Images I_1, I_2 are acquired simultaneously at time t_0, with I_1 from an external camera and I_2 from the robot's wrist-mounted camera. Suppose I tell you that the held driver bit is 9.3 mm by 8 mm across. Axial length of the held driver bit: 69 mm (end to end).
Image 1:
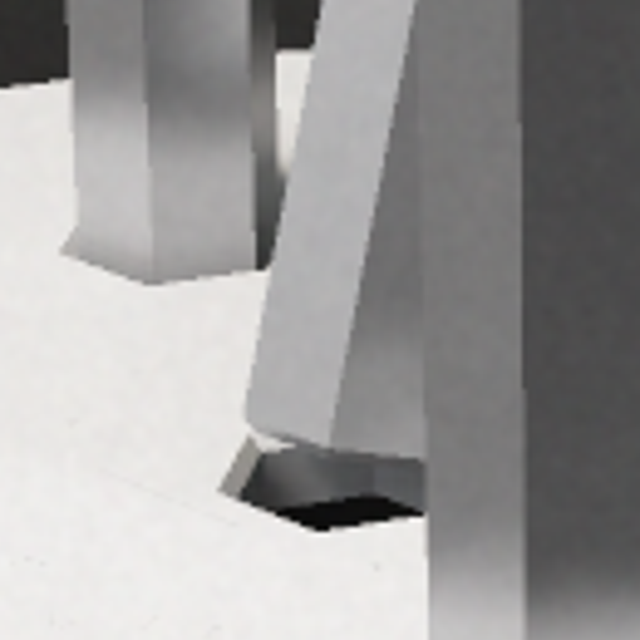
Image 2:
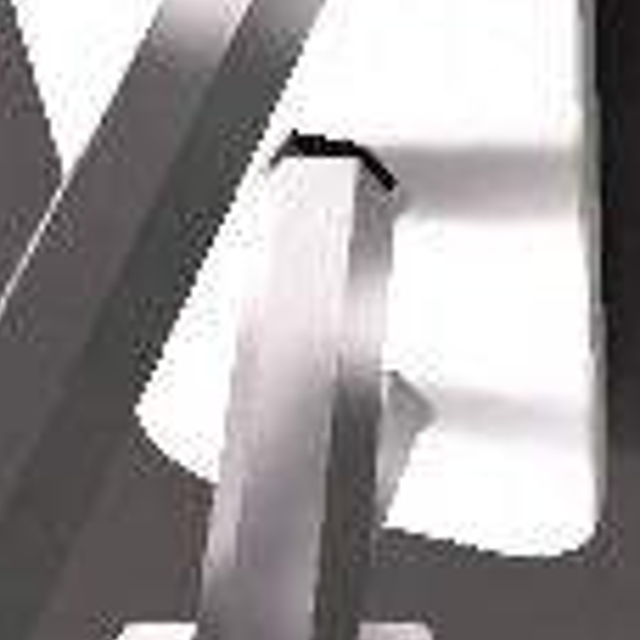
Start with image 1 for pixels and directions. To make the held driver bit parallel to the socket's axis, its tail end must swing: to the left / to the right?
left
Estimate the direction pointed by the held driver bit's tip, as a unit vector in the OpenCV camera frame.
[-0.19, 0.97, 0.17]
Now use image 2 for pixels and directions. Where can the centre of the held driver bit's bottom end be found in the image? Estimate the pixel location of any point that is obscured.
(326, 198)
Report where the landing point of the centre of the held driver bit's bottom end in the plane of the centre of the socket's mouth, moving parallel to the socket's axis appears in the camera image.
(333, 183)
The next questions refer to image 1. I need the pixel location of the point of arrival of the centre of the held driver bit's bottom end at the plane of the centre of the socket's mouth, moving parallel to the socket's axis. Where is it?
(348, 471)
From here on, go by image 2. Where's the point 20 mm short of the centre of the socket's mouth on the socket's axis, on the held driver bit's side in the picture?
(225, 429)
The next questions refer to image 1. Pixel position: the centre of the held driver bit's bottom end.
(347, 443)
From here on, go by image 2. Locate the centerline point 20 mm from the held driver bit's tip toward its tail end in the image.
(302, 420)
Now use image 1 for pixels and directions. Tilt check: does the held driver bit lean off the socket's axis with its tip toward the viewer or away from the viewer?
toward
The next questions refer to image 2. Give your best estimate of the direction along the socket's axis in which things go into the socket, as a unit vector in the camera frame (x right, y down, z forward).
[0.27, -0.79, 0.54]
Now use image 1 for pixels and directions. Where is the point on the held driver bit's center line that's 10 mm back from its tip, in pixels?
(394, 201)
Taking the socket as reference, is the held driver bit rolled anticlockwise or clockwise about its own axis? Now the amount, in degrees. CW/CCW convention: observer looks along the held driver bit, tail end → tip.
0 deg
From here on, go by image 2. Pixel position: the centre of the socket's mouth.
(332, 183)
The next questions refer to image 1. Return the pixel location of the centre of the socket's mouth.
(348, 471)
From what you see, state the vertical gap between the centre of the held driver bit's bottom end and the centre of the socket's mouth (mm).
1
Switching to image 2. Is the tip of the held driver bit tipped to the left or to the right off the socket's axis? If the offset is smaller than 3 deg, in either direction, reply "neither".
left
